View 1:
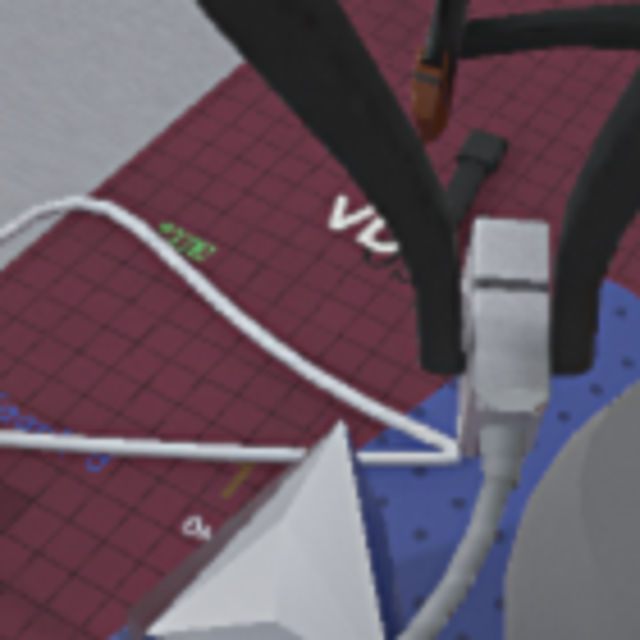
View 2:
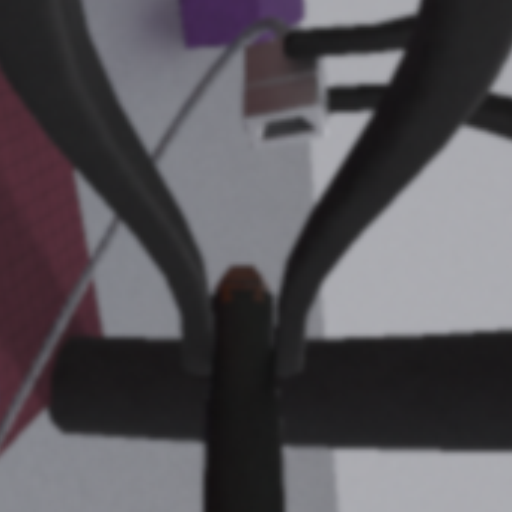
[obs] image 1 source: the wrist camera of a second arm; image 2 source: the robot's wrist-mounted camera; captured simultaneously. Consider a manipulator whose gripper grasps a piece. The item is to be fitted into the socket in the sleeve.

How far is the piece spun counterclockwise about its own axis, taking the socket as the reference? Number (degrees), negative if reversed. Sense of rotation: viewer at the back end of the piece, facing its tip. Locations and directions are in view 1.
-16

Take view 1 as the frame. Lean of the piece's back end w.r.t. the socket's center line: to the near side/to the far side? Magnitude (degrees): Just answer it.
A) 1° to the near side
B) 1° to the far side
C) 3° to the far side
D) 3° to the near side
D

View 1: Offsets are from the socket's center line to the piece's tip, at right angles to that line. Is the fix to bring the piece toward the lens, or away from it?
Toward the lens, 9.7 mm.

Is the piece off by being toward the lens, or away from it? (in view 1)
Away from the lens, 9.7 mm.

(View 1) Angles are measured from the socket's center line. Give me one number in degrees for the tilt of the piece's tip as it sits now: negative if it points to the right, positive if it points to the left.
+8°
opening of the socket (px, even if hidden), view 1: (504, 254)
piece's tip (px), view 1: (426, 130)
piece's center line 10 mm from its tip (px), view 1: (438, 71)
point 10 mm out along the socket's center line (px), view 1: (504, 186)
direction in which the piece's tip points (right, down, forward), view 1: [-0.14, 0.87, -0.47]
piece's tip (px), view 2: (242, 269)
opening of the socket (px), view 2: (285, 128)
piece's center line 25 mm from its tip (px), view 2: (242, 368)
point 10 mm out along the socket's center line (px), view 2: (285, 164)
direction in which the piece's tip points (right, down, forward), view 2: [-0.01, -0.71, 0.70]
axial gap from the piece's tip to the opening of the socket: 26.0 mm
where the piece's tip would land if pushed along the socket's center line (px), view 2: (245, 171)
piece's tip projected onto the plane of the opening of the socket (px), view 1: (419, 295)

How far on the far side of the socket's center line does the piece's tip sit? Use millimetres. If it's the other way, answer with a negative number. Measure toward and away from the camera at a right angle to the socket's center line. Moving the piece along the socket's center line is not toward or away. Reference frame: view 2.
11.6

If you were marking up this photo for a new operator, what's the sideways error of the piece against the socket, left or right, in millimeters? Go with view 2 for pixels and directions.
Left, 7.8 mm

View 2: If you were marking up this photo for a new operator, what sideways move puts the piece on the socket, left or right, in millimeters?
Right, 7.8 mm
